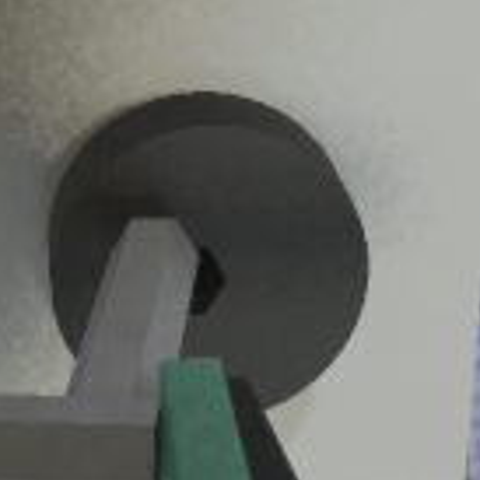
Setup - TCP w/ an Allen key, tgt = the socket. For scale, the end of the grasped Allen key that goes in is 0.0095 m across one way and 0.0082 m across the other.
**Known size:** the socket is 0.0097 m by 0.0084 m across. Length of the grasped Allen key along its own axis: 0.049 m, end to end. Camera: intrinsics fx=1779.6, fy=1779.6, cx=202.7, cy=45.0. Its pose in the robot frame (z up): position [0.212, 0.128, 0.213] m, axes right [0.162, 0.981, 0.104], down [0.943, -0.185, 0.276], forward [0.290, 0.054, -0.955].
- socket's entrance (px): (184, 281)
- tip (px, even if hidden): (155, 252)
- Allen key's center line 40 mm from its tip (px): (108, 431)
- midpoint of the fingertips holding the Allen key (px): (39, 430)
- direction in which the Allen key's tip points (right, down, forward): [0.08, -0.27, 0.96]
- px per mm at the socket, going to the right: 8.9
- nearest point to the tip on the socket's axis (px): (191, 307)
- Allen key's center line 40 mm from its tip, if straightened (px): (191, 432)
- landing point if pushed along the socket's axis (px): (150, 227)

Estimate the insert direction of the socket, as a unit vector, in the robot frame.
[0.00, 0.00, -1.00]

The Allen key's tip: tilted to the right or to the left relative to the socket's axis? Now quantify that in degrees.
right, 10 degrees

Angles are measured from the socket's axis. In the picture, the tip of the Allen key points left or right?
right

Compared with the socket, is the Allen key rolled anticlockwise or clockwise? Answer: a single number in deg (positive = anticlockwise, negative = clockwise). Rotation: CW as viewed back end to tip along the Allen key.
+3

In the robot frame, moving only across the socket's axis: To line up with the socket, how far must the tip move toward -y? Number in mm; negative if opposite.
-3

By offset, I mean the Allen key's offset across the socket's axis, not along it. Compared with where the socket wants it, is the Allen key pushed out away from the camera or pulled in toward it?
Pulled in

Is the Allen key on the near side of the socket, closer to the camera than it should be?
Yes

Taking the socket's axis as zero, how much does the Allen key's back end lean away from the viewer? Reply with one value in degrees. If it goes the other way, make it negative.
-2

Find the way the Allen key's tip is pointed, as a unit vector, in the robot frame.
[0.03, 0.18, -0.98]

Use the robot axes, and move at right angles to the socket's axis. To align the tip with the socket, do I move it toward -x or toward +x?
+x
